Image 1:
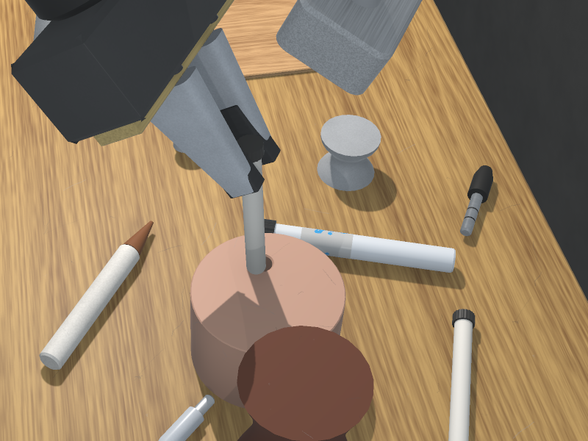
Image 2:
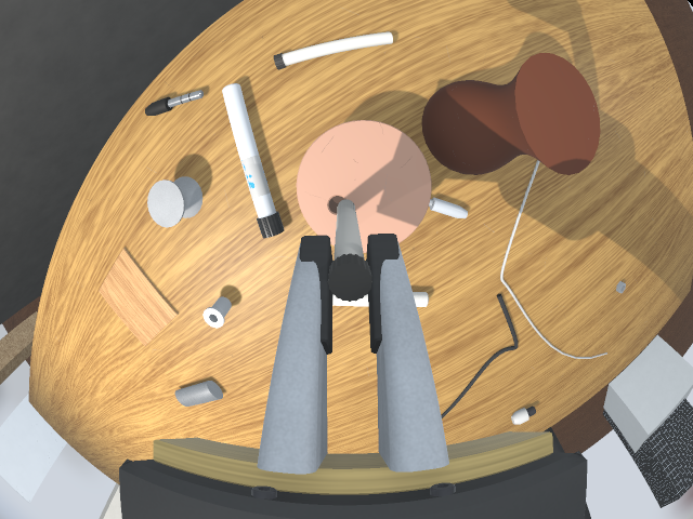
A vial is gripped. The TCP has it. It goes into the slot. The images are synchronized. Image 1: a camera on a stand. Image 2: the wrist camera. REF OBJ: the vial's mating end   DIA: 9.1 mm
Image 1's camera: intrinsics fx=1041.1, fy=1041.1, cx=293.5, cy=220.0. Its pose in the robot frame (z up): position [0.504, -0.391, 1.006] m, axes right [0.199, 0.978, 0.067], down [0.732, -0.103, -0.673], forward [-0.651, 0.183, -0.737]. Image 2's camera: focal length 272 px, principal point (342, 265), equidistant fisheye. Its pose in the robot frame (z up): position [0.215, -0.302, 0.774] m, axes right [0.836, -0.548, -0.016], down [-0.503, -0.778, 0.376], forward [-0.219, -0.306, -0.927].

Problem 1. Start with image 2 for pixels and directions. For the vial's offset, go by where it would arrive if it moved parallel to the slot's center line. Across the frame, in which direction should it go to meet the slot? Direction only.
left

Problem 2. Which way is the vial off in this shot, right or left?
It's off to the right.

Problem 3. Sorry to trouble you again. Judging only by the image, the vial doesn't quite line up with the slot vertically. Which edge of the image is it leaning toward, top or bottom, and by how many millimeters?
Bottom, 1 mm

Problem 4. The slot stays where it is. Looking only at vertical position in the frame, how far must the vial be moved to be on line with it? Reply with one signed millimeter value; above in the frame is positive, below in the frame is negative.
+1 mm

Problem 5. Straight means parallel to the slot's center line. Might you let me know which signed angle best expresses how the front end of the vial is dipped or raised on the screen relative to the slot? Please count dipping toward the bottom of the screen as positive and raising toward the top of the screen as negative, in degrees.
-4.2°

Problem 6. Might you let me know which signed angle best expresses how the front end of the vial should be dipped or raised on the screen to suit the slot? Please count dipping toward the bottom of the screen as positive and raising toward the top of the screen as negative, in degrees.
+4.2°

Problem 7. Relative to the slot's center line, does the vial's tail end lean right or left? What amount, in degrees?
right, 0.9°

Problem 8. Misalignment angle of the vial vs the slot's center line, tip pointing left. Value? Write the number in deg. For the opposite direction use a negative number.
+0.9
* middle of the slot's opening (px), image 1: (262, 262)
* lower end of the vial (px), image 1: (256, 267)
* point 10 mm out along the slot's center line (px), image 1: (263, 248)
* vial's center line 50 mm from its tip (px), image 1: (252, 192)
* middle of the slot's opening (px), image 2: (337, 204)
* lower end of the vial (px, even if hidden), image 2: (346, 207)
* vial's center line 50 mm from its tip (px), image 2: (348, 242)
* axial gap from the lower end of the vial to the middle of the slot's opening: 0 mm
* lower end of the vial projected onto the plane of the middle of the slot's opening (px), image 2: (346, 207)
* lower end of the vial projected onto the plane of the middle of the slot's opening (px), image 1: (256, 268)

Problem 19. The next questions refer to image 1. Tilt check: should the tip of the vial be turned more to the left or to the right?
left

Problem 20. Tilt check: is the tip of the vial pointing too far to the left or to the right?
right
